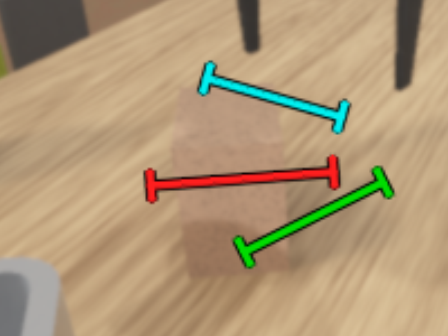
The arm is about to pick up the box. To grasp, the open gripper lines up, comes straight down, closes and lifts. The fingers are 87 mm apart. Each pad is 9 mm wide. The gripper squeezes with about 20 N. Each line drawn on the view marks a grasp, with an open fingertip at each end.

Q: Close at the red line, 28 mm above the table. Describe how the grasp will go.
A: It's held firmly, and lifts cleanly.
